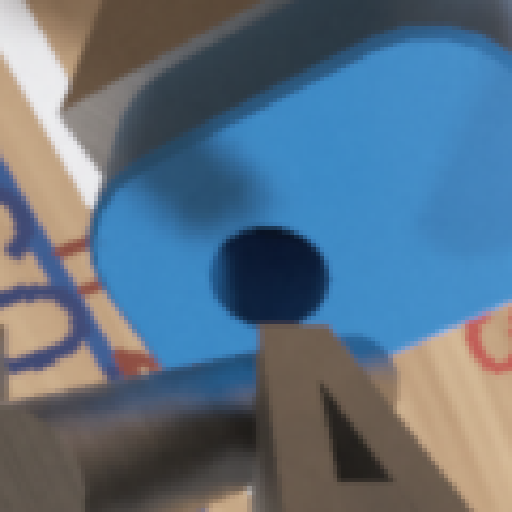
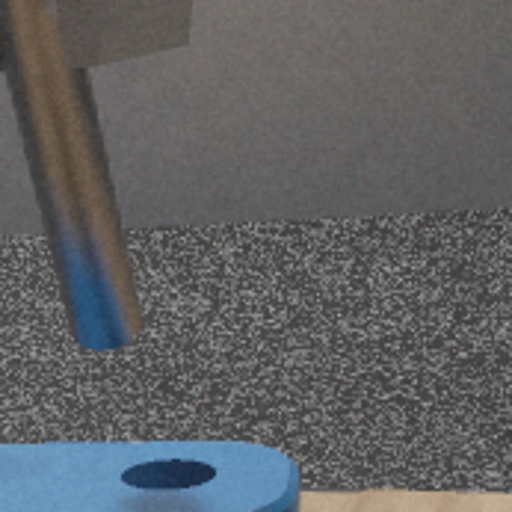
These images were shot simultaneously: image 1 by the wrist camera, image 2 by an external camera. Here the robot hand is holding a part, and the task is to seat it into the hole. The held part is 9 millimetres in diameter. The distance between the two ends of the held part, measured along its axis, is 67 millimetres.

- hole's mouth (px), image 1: (269, 278)
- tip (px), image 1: (349, 385)
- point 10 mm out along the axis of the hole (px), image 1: (262, 334)
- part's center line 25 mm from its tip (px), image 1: (263, 413)
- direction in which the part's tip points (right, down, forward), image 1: [0.37, -0.14, 0.92]
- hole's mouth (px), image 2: (168, 474)
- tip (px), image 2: (105, 322)
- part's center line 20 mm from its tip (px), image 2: (77, 202)
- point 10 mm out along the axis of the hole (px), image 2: (164, 394)
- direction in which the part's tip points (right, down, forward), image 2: [0.17, 0.64, 0.75]
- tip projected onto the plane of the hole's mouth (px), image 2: (114, 465)
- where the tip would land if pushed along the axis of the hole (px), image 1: (353, 278)
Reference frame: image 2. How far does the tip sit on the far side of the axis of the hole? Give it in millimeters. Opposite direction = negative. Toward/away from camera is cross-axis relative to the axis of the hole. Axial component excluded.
4.8
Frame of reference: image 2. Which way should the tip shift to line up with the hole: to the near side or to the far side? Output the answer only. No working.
near side
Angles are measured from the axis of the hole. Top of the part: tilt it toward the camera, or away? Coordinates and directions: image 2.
Away
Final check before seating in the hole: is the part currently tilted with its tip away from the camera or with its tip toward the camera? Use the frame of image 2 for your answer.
It is tilted with its tip 32° away from the camera.
